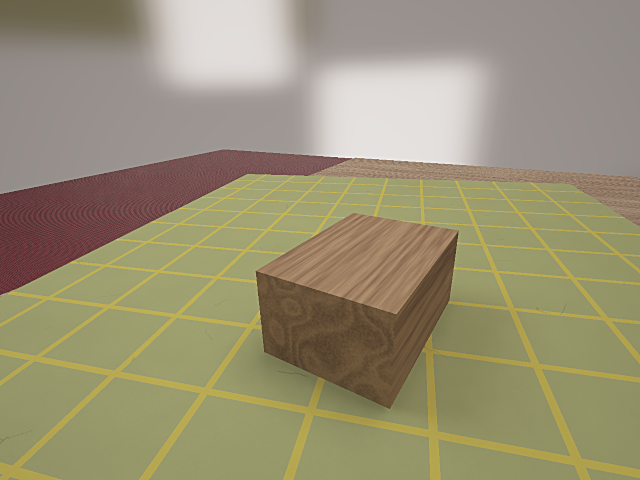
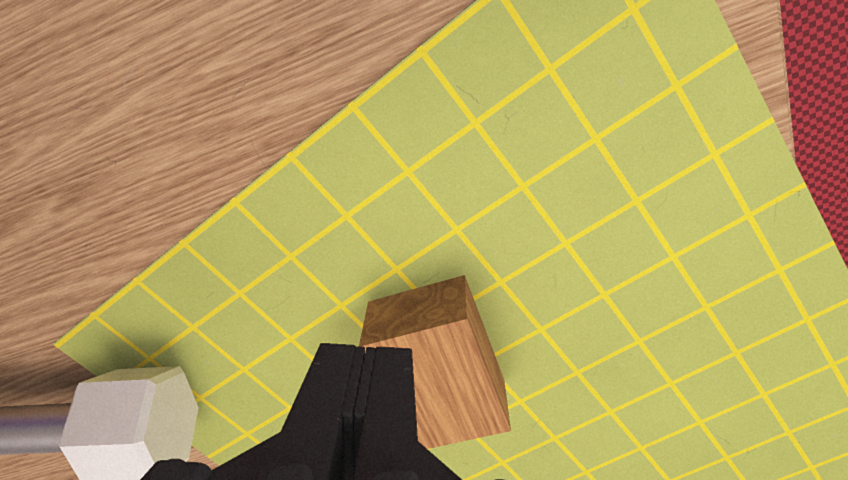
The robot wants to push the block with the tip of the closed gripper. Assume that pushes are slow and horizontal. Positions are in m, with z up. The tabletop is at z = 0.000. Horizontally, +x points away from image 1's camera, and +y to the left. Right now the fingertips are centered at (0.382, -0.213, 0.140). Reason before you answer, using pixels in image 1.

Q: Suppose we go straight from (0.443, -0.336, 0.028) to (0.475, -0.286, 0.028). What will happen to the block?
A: Center of mass: (367, 287)
Path: (519, 276) to (362, 243)
Looking along the push, its line passes 0.015 m right of the center of mass.
Pushing on the right turns it counterclockwise.
Answer: It slides, and turns counterclockwise by about 40° (seen from above).
